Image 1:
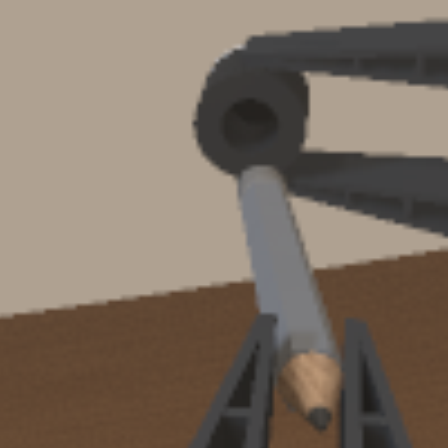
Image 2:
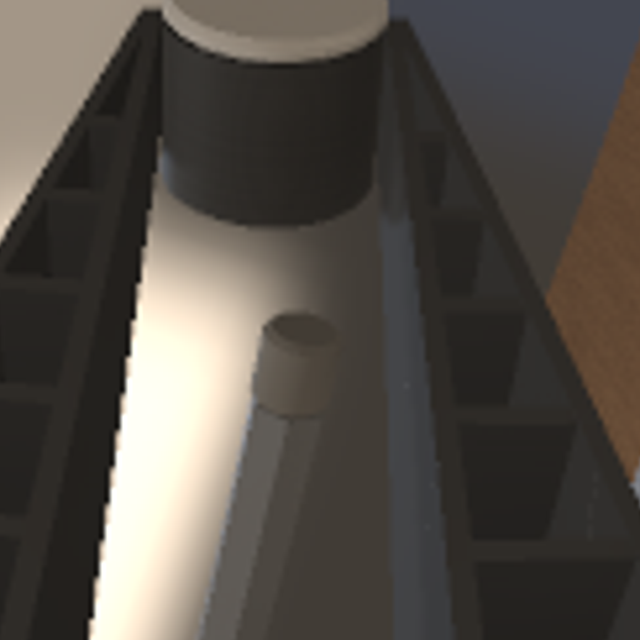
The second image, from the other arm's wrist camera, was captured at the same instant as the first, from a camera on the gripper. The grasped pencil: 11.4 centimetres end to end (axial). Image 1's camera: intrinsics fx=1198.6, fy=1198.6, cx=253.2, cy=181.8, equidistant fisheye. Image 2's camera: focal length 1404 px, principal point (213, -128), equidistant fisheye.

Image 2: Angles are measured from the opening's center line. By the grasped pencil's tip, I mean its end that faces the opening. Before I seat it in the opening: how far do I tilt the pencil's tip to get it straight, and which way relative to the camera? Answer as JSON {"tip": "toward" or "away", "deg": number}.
{"tip": "toward", "deg": 8}

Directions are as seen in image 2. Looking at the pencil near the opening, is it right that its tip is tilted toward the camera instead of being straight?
No

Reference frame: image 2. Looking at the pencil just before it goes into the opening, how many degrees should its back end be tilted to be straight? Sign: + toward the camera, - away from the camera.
-8°

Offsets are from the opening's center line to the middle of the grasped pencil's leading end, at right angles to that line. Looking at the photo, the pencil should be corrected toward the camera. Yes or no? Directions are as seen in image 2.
No

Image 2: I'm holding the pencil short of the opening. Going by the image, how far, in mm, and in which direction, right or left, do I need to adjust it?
5.9 mm, left

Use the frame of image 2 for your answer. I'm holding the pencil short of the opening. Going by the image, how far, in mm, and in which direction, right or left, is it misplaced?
5.9 mm, right

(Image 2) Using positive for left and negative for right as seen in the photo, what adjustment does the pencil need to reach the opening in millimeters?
+5.9 mm

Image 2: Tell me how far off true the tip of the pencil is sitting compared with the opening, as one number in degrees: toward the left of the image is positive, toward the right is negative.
-8°

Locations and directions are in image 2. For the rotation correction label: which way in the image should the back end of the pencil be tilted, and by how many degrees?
Right, 8°
